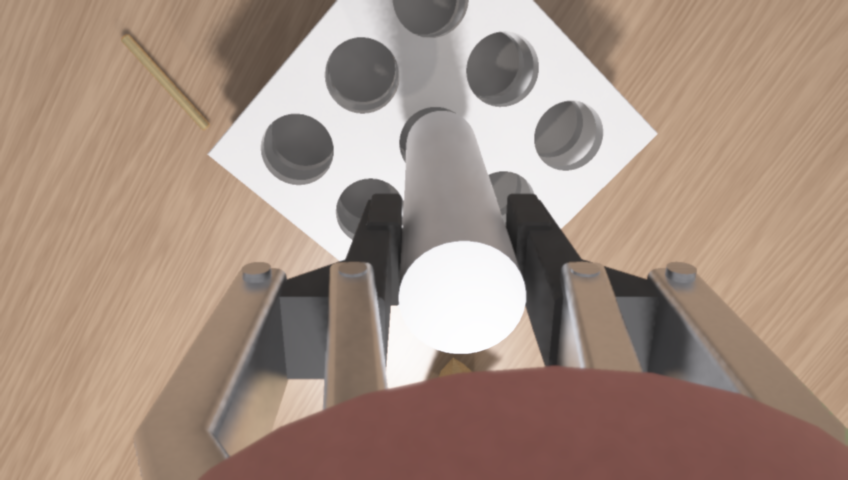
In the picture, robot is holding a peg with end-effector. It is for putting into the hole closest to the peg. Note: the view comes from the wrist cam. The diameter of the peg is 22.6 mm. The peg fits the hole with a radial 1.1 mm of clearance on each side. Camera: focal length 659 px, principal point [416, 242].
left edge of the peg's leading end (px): [406, 145]
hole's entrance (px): [434, 143]
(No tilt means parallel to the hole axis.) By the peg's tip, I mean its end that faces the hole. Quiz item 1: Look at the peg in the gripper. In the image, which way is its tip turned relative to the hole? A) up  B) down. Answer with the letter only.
A
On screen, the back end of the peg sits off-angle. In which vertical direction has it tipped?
Down
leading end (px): [441, 145]
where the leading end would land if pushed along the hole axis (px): [436, 137]
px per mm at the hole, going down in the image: 2.9
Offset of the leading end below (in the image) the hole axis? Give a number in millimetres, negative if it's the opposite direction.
-2.0
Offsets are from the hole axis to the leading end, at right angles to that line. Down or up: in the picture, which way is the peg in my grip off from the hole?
up
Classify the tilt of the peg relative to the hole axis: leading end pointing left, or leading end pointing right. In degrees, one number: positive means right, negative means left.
+4
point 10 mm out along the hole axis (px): [438, 148]
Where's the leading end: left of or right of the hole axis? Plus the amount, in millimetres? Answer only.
0.6 mm right
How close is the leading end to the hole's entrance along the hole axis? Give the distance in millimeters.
Unclear when looking along the axis: about 0 to 18 mm. A side view would settle it.
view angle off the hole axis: 12°
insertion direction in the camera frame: [-0.08, -0.33, 0.94]
